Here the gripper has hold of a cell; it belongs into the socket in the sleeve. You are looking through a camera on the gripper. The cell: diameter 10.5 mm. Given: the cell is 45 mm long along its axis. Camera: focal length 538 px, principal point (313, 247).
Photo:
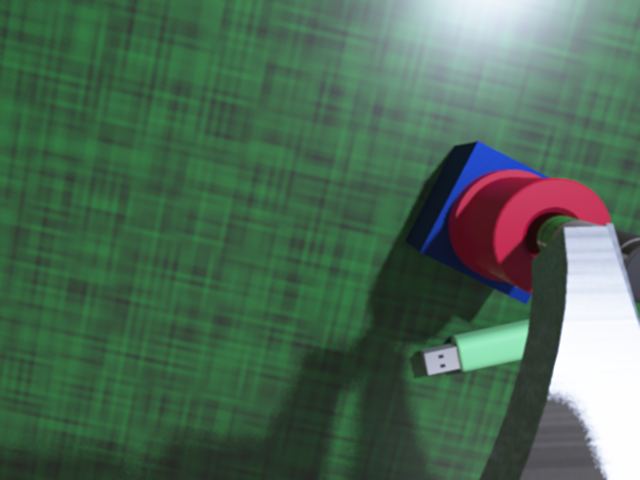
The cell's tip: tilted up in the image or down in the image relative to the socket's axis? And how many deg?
up, 2°
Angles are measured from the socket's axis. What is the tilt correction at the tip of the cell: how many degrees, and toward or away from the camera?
6° toward the camera
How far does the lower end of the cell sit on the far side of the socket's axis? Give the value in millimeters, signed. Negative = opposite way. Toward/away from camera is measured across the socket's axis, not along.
-0.2
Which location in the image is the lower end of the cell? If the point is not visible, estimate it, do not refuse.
(559, 237)
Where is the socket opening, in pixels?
(553, 238)
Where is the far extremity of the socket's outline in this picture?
(578, 245)
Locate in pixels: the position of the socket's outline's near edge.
(528, 231)
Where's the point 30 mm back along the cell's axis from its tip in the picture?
(616, 259)
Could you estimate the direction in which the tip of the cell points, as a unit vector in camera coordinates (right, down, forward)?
[0.10, -0.15, 0.98]
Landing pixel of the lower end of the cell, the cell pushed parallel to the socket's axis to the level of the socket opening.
(553, 236)
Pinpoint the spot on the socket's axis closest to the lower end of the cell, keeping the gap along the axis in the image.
(559, 240)
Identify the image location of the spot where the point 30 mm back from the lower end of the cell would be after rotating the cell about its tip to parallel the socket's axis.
(635, 258)
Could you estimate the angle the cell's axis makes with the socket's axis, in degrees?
6°
